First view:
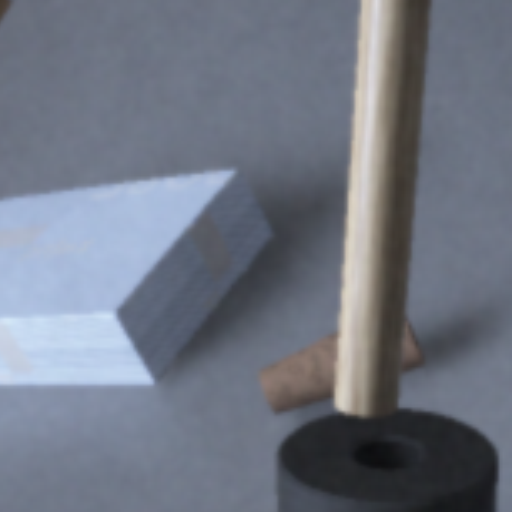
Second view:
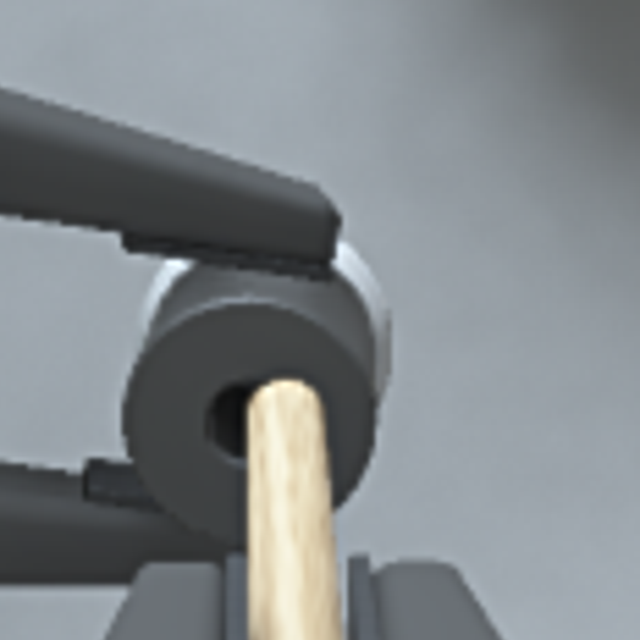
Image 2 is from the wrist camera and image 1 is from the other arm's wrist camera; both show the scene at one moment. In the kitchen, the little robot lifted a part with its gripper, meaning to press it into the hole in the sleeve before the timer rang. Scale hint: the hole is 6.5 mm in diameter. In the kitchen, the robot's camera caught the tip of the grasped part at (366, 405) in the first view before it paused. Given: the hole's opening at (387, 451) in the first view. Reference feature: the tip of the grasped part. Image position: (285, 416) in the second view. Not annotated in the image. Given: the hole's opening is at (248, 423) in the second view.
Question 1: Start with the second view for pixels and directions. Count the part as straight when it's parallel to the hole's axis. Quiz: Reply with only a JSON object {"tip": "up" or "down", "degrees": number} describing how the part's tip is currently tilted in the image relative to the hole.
{"tip": "up", "degrees": 4.7}
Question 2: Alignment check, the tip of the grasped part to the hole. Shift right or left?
left
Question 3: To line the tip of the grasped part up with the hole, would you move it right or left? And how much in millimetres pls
left, 3 mm
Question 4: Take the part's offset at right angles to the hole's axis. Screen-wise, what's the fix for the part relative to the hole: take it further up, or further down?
Take it further down on the screen.
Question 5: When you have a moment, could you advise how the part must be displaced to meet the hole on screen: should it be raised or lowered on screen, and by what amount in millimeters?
Lowered, 1 mm
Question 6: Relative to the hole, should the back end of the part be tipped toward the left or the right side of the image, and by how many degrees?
Toward the left side, 3.1 degrees
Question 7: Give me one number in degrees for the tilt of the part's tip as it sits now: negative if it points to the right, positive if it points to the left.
+3.1°
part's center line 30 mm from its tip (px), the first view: (390, 85)
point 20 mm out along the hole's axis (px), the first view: (388, 245)
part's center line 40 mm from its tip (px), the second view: (296, 621)
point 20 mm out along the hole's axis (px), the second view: (234, 490)
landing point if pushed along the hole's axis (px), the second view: (287, 406)
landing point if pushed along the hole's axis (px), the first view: (366, 438)
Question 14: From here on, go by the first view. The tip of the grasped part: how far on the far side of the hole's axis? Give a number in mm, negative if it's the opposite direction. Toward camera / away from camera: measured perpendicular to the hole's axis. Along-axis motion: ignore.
3
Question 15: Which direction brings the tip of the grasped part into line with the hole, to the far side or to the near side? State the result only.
near side
